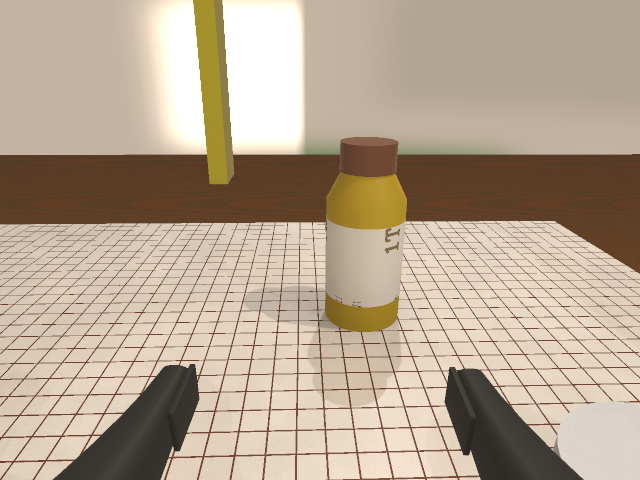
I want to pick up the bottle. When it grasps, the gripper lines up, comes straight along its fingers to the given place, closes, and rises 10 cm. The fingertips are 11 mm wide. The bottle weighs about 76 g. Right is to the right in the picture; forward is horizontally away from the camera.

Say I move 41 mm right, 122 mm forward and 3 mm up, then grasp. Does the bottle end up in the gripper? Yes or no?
No
